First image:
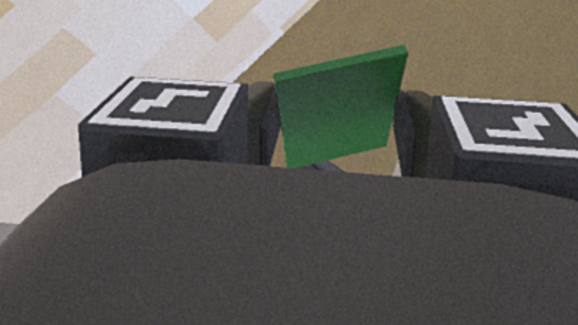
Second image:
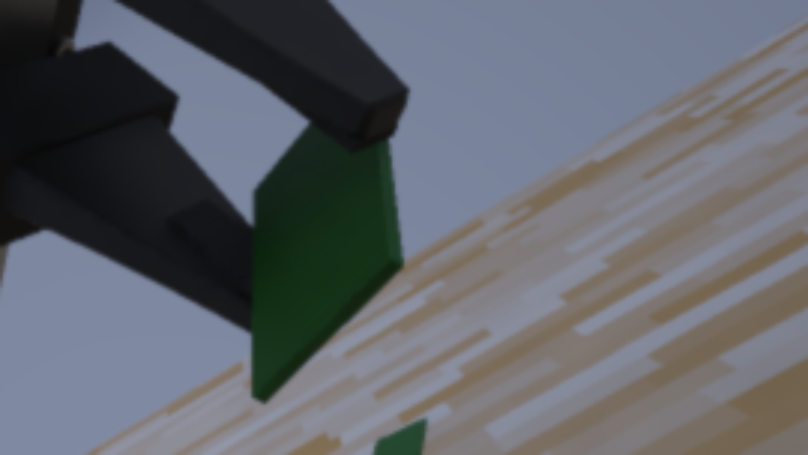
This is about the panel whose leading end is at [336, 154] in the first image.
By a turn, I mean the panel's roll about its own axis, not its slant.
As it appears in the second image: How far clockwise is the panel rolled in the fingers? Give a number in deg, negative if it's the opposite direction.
18.2
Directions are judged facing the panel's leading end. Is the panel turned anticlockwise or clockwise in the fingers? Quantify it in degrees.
clockwise, 18.2 deg
